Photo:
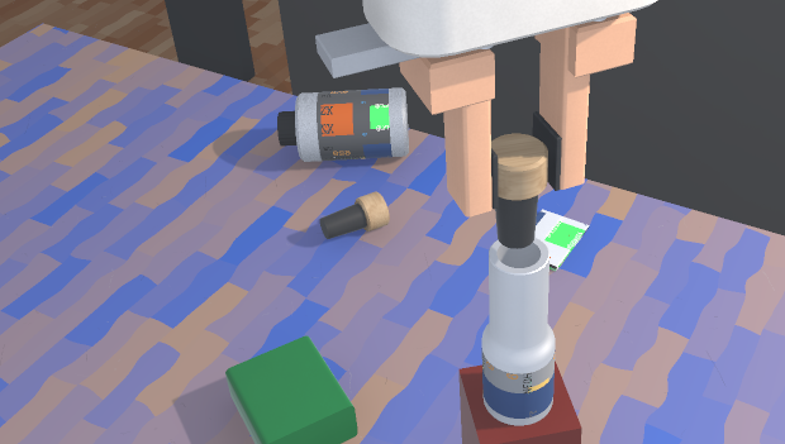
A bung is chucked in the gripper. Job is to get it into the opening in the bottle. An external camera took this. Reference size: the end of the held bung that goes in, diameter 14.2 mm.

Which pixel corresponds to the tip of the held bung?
[516, 236]
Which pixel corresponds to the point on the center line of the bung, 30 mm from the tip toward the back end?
[516, 164]
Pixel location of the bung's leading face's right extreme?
[534, 236]
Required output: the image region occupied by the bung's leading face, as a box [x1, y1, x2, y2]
[497, 224, 534, 248]
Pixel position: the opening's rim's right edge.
[540, 253]
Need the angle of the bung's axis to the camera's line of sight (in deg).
49°
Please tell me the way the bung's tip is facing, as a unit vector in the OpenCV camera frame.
[0.05, 0.81, 0.58]
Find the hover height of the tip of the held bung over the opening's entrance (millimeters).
7.8 mm
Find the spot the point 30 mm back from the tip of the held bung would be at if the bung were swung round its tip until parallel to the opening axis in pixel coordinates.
[516, 164]
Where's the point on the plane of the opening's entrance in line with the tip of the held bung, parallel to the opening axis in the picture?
[515, 254]
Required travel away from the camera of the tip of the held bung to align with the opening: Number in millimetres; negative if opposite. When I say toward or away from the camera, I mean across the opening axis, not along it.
0.4
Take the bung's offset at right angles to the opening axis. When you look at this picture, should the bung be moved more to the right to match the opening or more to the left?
right
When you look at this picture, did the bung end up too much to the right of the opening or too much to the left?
left
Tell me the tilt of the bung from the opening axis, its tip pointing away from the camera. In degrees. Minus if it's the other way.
0
